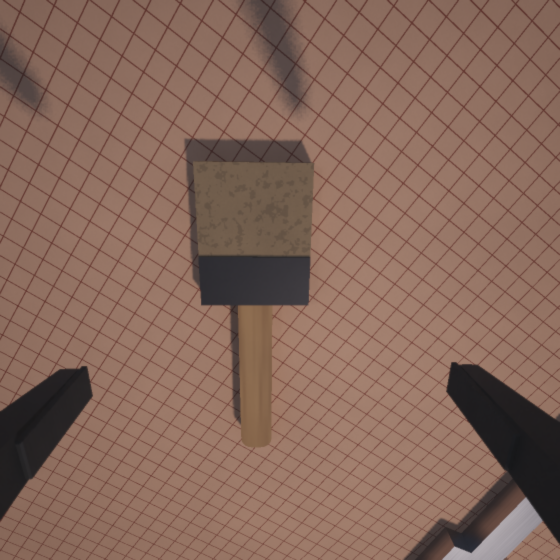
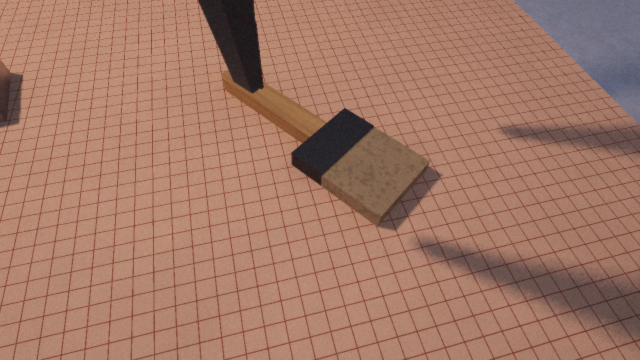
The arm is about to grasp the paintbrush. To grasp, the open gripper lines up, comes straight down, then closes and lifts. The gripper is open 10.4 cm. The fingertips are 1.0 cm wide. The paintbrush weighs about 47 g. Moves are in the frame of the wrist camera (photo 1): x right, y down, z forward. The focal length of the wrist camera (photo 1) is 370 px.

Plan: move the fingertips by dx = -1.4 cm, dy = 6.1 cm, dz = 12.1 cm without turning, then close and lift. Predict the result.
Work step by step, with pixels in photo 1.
Open fingertips: [169, 425] and [337, 423]
Their height above the table: 0.3 cm
Way in: clear.
The fingers overlap it by 0.9 cm from their tips.
Width at the pads: 1.7 cm
Once gripped, the pads press on it head-on.
Weight: about 47 g
Center of mass: [255, 288], 9.1 cm horizontally from the middle of where it's gripped
The pads can hold that.
Answer: It's held firmly, and lifts cleanly.
